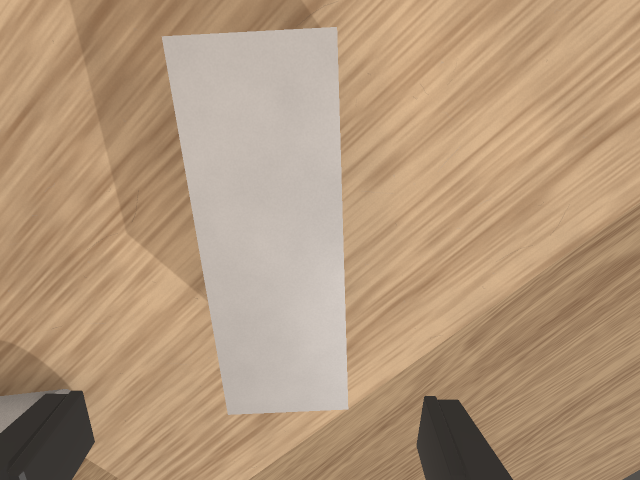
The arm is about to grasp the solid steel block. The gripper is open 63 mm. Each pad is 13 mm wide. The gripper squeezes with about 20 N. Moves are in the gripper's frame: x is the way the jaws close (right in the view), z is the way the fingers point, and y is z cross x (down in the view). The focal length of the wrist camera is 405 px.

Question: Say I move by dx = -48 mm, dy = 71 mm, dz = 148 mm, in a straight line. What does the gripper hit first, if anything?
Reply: The solid steel block
